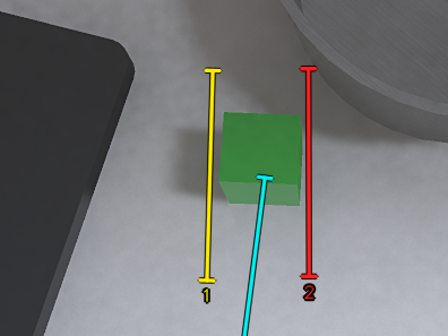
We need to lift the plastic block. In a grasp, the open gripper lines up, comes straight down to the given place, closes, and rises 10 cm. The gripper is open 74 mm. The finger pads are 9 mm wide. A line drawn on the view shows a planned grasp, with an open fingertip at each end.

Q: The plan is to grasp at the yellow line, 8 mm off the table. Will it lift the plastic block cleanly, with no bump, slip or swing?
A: No
